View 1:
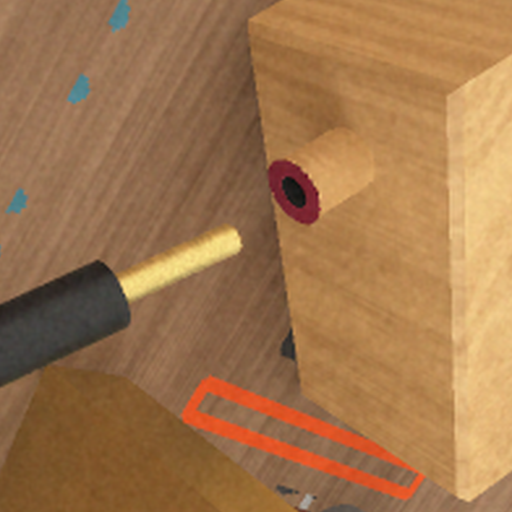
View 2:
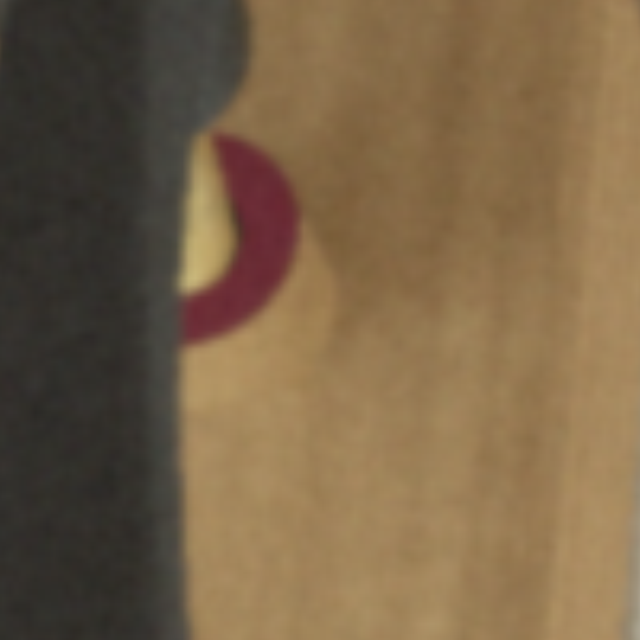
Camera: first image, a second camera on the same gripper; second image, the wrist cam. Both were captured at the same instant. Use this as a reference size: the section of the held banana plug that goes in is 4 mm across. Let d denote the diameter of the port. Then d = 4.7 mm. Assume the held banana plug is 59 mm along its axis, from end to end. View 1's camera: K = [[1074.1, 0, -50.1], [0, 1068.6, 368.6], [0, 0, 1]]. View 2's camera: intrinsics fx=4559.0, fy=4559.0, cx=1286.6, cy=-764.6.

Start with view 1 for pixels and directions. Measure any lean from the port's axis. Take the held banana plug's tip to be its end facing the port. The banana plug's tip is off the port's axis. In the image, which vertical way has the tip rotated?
Down

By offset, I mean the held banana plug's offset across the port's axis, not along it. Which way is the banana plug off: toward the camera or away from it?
Toward the camera, 6.5 mm.
